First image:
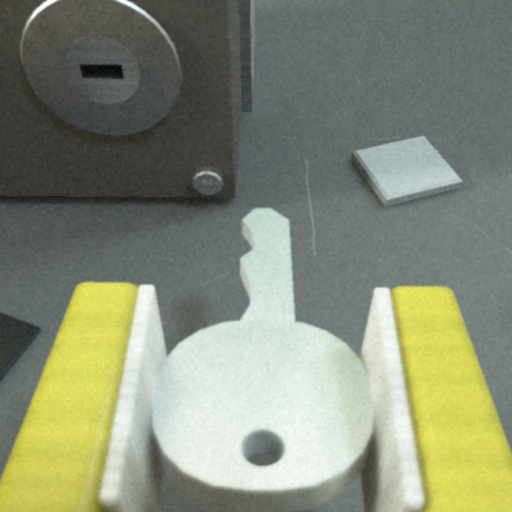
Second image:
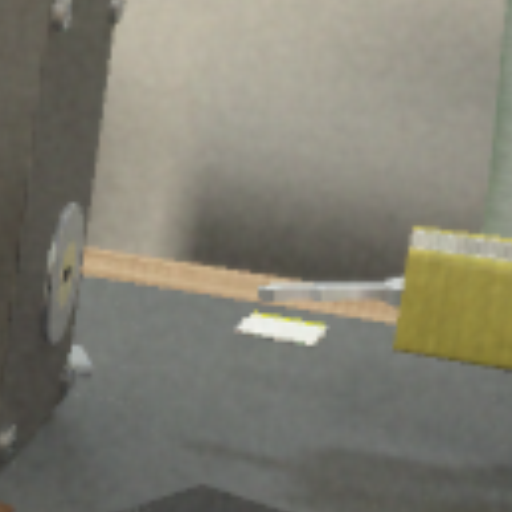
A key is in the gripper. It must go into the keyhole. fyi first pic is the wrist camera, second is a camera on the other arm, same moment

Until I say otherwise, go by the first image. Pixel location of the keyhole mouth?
(101, 71)

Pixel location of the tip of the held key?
(263, 215)

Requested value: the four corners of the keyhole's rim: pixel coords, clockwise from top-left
(79, 64), (121, 64), (124, 78), (82, 78)

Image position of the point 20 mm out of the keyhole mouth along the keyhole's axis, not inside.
(78, 141)

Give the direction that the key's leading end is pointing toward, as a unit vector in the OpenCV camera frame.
[0.00, -0.61, 0.79]

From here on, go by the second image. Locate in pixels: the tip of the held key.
(258, 293)

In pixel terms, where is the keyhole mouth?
(66, 274)

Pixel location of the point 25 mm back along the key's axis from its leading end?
(392, 292)

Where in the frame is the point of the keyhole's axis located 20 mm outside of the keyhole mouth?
(172, 292)

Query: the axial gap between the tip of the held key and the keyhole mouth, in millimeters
33 mm

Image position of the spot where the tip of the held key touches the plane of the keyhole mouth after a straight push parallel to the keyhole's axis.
(93, 266)

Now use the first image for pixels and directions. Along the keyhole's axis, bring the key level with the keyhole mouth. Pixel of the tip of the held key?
(265, 86)

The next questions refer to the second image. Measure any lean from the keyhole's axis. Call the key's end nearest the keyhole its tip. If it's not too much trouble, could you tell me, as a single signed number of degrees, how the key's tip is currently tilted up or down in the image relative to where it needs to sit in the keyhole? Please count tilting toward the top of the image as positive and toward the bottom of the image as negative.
-10°

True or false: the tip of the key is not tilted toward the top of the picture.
True

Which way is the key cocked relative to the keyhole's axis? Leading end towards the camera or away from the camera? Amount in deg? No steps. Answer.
Away, 1 degree

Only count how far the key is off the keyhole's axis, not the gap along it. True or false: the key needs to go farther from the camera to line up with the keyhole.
False

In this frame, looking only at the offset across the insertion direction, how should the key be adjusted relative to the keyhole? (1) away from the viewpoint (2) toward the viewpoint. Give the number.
2

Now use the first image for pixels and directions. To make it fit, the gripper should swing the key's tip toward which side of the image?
Left

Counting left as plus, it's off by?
-28 mm
